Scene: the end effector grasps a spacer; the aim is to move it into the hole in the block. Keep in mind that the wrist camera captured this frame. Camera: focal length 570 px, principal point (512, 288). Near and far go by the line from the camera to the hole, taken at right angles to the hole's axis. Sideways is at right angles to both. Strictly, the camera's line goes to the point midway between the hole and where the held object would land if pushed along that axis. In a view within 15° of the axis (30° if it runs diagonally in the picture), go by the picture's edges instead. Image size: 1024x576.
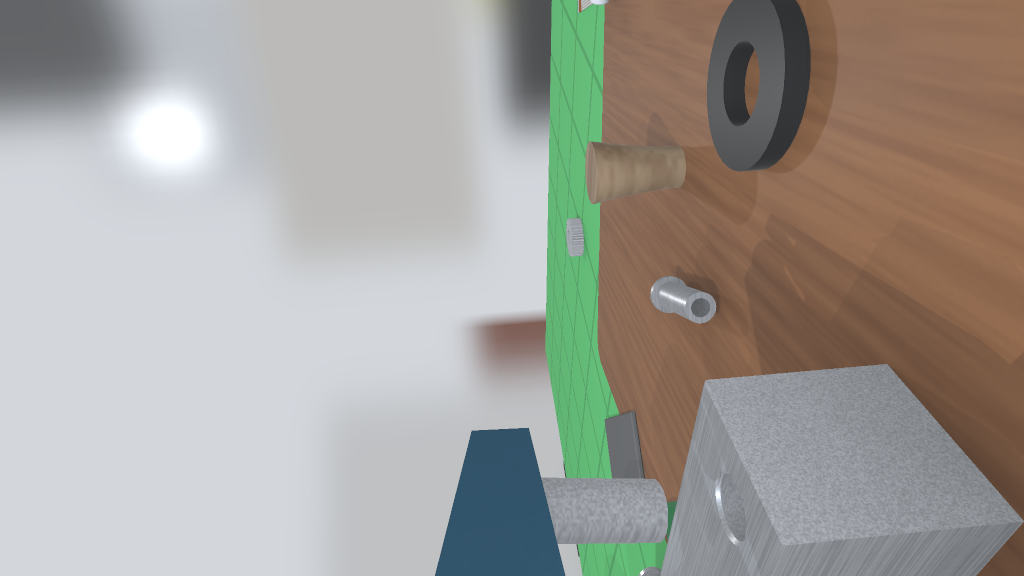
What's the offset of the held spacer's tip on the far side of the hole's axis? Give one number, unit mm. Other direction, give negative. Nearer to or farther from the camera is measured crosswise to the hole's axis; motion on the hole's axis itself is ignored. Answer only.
-1
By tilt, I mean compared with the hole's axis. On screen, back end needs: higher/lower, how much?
Lower, 5°
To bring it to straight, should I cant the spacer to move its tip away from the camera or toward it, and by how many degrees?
Tip toward the camera, 11°
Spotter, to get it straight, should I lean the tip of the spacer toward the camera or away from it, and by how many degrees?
Toward the camera, 11°
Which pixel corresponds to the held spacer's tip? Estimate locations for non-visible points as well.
(654, 510)
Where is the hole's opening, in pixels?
(729, 507)
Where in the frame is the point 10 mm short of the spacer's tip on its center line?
(588, 510)
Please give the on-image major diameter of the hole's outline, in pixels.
70 px
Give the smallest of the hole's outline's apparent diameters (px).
23 px
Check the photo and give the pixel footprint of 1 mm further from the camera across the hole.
2.4
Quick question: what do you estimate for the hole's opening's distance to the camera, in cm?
9.6 cm
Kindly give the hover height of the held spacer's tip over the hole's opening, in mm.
12 mm
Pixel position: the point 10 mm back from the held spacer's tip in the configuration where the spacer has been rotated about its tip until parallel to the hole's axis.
(586, 516)
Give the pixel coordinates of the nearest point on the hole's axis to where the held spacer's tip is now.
(653, 514)
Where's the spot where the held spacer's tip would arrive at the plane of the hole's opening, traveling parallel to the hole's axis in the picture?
(732, 502)
